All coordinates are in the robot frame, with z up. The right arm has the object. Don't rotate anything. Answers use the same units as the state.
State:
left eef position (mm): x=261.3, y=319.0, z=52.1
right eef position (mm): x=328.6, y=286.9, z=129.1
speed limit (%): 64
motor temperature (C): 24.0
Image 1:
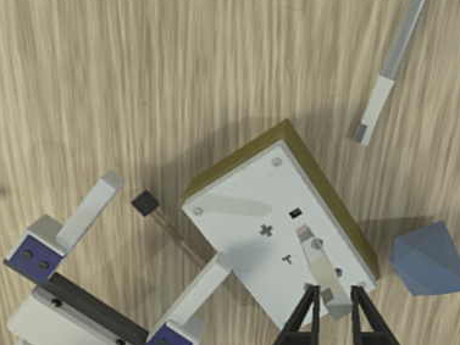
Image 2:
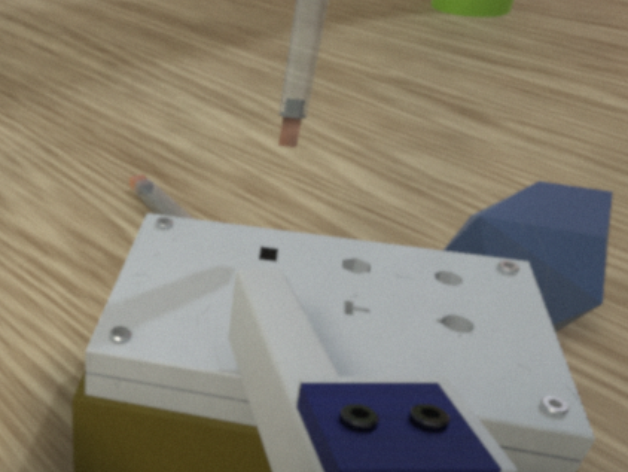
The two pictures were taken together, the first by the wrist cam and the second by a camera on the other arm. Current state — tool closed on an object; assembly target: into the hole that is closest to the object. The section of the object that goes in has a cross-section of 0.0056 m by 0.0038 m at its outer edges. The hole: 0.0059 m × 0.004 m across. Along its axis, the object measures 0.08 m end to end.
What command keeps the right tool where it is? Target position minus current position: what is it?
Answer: x=0.0, y=0.0, z=0.0
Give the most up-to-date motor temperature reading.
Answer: 24.0 C
